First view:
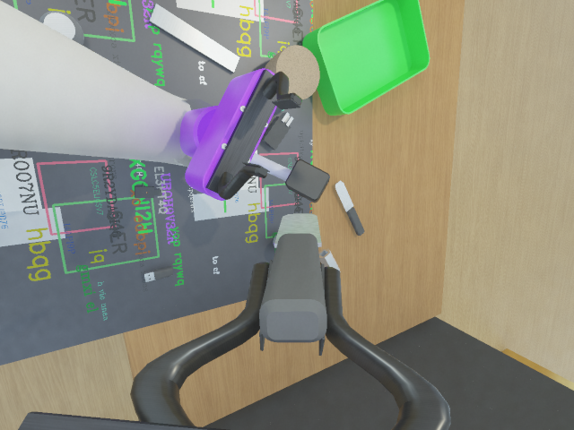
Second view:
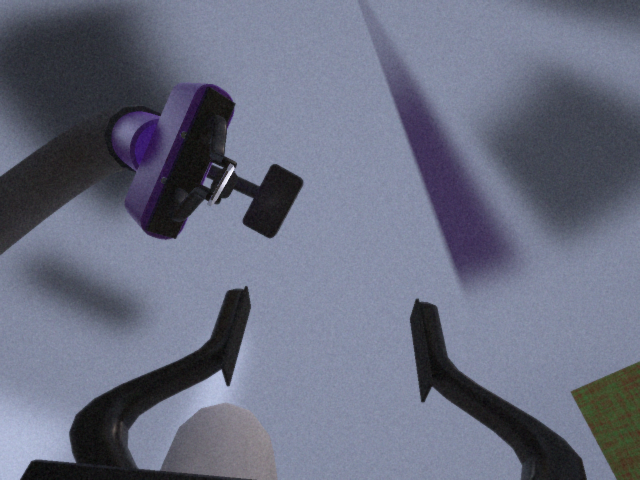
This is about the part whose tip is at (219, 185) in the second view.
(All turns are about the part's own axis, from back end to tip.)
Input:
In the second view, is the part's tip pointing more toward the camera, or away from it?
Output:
toward

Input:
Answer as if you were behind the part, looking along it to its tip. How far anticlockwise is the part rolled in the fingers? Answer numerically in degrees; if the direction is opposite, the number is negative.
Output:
5
